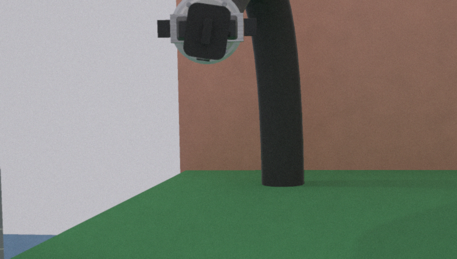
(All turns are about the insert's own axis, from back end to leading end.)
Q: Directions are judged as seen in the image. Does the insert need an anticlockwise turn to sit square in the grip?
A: yes
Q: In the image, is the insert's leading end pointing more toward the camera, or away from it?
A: toward
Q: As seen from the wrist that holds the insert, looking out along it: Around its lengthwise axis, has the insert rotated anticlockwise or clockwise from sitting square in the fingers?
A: anticlockwise
